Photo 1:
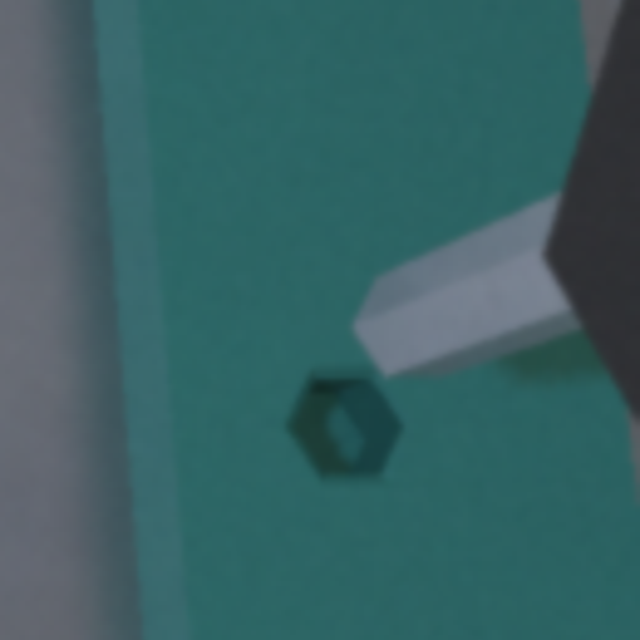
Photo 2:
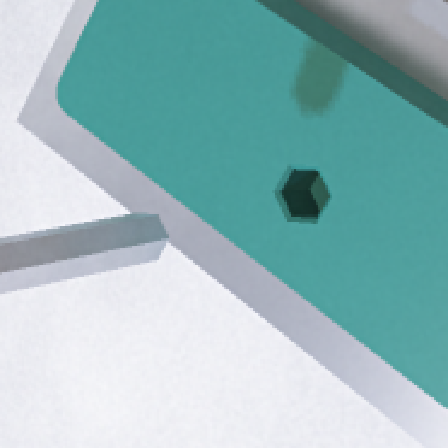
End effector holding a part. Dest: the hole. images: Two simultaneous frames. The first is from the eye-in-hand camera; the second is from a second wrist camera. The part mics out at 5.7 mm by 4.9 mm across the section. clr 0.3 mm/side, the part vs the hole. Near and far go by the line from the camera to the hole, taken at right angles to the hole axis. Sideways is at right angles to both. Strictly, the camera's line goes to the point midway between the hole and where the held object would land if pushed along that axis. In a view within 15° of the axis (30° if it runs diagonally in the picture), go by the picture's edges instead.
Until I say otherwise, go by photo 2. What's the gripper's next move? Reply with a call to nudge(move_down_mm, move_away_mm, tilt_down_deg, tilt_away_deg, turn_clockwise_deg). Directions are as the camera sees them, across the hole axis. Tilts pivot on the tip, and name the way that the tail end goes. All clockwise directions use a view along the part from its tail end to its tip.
nudge(-2.8, -4.7, -3, 0, 0)
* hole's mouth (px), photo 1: (351, 425)
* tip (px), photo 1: (407, 327)
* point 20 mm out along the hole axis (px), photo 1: (490, 373)
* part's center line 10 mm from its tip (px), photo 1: (477, 299)
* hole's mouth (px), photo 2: (302, 194)
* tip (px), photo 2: (149, 236)
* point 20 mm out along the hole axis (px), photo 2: (201, 203)
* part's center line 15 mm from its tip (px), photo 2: (61, 253)
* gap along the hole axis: 23.4 mm
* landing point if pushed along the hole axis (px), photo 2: (269, 222)
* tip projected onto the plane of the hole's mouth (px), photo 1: (255, 393)
